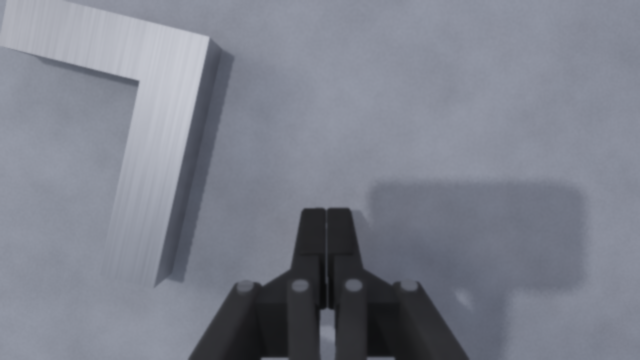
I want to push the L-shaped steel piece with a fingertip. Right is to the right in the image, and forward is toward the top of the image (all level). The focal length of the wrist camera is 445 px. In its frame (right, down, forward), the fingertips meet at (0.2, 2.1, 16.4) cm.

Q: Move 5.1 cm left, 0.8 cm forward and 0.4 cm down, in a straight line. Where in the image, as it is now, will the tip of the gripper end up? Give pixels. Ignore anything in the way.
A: (191, 213)

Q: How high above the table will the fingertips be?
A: 1.1 cm

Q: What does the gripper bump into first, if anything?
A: The L-shaped steel piece

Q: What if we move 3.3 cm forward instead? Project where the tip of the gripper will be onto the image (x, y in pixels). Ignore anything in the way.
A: (326, 145)
